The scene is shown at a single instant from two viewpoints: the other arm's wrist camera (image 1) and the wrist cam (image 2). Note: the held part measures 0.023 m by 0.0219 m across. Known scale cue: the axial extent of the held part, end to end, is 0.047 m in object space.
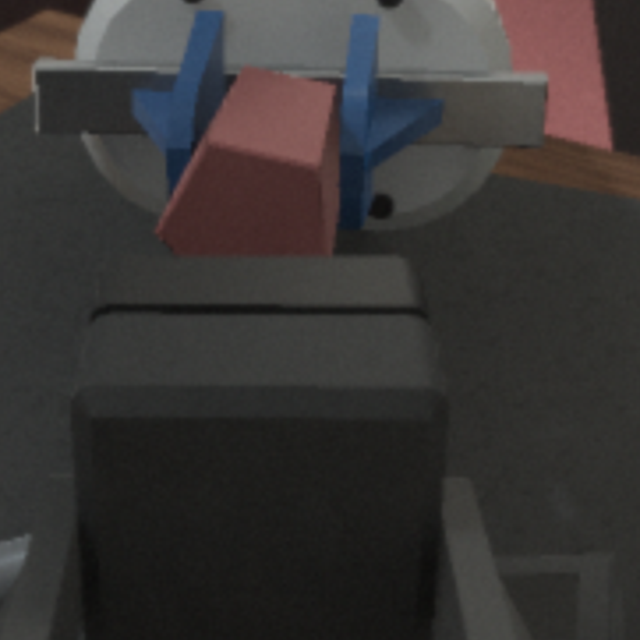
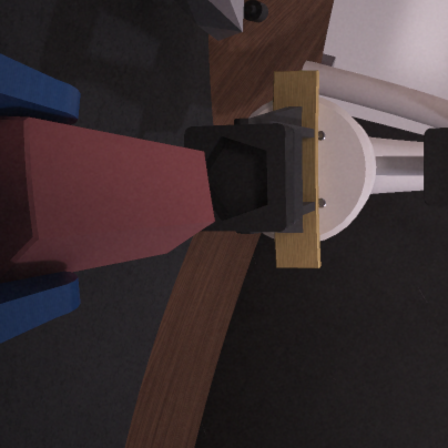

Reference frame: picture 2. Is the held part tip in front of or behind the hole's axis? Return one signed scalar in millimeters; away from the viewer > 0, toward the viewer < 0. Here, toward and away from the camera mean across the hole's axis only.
-1
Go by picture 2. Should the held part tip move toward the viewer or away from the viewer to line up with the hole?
Away
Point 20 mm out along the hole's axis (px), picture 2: (206, 182)
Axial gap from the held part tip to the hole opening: 41 mm
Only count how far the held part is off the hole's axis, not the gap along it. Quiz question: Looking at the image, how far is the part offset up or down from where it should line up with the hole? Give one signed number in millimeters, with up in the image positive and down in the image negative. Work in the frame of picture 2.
-2 mm
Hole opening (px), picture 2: (232, 178)
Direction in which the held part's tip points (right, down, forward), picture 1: [-0.10, 0.36, -0.93]
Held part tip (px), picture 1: (247, 226)
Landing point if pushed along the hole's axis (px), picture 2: (236, 184)
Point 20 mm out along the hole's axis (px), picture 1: (260, 311)
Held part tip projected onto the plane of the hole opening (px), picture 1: (242, 392)
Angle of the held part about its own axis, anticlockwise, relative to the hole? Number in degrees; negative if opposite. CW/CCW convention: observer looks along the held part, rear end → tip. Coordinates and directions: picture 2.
11
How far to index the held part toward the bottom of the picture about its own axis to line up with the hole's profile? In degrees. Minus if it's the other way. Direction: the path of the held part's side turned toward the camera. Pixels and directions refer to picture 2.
11
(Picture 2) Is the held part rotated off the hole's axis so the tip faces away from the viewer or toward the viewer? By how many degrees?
Toward, 6°
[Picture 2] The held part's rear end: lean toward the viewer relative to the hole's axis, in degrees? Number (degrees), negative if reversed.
-6
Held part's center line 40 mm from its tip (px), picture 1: (273, 145)
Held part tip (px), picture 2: (172, 195)
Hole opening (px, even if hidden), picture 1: (259, 401)
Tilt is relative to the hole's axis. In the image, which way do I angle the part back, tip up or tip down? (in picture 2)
Tip up
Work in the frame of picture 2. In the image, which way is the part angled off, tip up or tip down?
Tip down
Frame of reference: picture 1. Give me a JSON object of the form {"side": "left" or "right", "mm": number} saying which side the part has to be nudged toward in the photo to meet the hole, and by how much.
{"side": "right", "mm": 2}
